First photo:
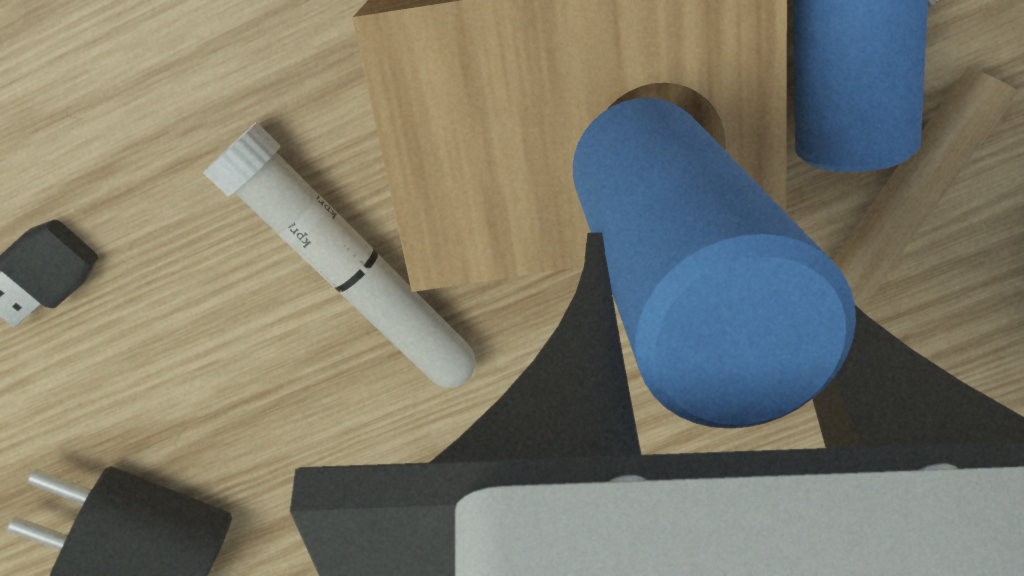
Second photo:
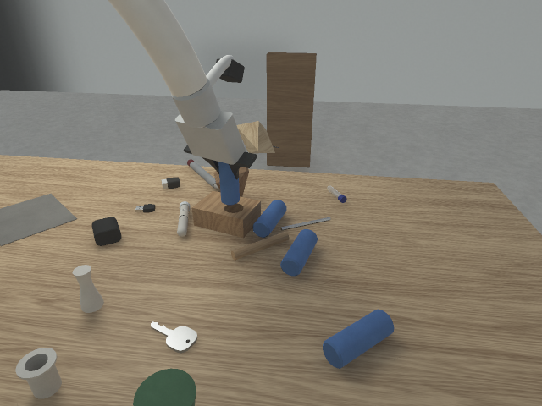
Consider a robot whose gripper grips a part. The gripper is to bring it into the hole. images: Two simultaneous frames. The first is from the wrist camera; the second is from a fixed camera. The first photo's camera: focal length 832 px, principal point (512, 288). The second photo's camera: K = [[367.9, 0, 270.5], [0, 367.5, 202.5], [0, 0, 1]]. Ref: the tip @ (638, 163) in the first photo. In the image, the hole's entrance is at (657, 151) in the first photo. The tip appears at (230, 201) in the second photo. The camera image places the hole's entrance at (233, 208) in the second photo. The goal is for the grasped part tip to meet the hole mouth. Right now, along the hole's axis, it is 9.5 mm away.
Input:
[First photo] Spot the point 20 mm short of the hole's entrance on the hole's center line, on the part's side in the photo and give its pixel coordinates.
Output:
(678, 181)

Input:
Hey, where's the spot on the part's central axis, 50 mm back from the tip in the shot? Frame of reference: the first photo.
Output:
(701, 265)

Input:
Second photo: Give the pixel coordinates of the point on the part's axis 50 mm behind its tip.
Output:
(228, 170)

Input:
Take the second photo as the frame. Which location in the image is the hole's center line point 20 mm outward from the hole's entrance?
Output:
(233, 196)

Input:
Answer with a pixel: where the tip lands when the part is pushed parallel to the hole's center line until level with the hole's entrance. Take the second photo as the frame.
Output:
(230, 206)

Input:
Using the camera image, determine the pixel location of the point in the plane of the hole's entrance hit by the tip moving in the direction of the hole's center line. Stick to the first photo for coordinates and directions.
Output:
(630, 150)

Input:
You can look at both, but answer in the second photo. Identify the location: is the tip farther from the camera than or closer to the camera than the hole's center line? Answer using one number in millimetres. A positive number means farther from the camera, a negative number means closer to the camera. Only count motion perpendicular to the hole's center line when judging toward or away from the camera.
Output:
3.9

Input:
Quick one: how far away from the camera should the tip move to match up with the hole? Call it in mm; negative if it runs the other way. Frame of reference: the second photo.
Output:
-3.9

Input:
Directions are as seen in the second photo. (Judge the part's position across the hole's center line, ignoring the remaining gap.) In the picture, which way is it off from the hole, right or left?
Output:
left

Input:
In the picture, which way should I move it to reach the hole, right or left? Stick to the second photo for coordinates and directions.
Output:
right
